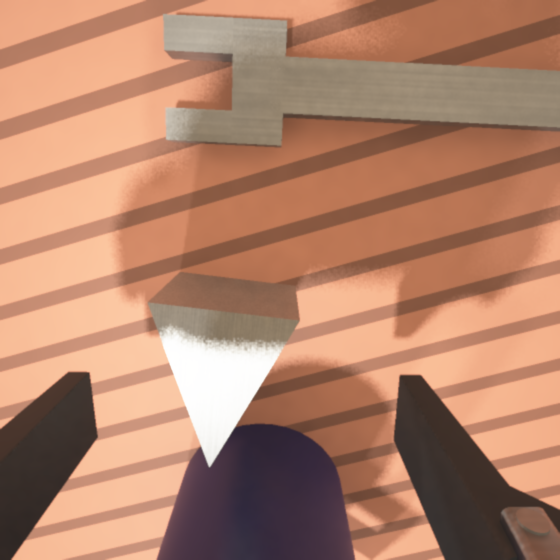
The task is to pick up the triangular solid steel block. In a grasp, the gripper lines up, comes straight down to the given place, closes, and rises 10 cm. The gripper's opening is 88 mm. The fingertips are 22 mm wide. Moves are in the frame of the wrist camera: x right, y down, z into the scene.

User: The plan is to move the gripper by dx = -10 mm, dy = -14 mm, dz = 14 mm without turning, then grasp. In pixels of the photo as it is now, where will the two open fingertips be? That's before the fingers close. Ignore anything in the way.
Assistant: [83, 348] and [352, 350]

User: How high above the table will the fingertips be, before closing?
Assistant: 26 mm

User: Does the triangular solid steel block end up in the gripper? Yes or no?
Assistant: Yes

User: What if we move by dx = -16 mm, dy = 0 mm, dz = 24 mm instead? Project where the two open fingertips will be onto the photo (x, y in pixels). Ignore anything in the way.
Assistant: [82, 383] and [331, 386]

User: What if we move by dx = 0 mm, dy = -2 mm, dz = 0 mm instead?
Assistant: [93, 399] and [395, 402]

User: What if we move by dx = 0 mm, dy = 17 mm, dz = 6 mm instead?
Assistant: [103, 456] and [390, 459]

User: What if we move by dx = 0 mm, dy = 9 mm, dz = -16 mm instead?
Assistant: [64, 460] and [415, 463]

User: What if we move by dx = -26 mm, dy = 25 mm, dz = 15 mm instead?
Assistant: [38, 466] and [304, 469]

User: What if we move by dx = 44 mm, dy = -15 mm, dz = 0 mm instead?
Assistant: [245, 355] and [547, 358]

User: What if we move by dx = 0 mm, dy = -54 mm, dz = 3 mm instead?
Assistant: [98, 223] and [393, 225]
